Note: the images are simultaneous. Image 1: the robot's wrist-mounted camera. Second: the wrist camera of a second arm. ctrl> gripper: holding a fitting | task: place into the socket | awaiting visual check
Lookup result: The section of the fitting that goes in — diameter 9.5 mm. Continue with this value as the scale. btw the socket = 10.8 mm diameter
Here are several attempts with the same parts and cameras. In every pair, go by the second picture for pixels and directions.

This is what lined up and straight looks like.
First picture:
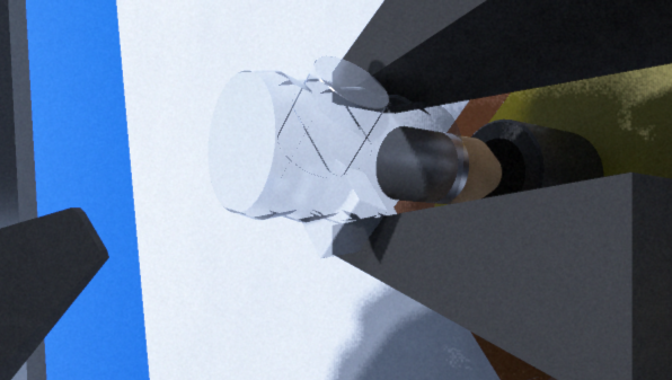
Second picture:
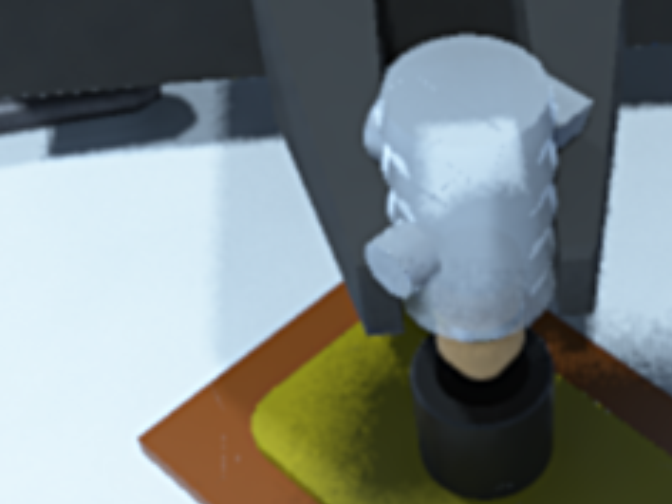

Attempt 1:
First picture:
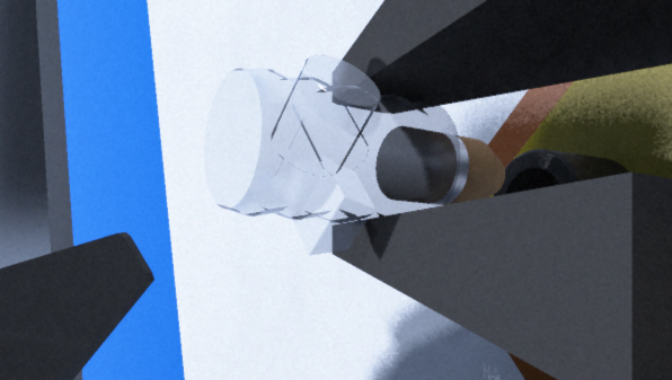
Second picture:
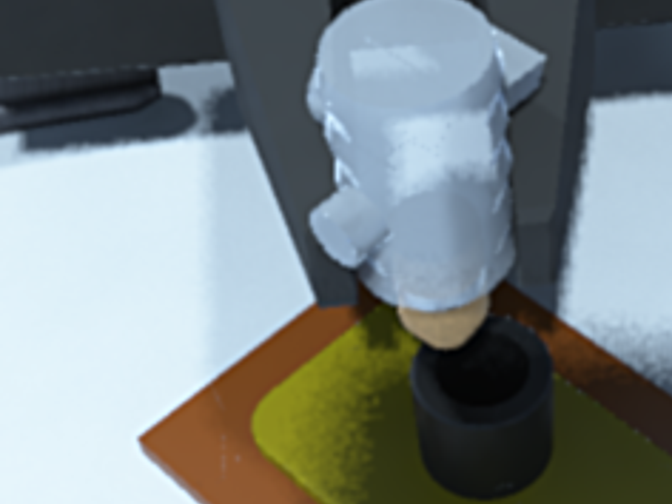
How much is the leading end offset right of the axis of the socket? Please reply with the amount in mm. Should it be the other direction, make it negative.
-4

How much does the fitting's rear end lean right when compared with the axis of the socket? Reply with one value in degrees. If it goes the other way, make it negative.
-2

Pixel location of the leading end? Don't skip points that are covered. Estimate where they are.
(446, 328)
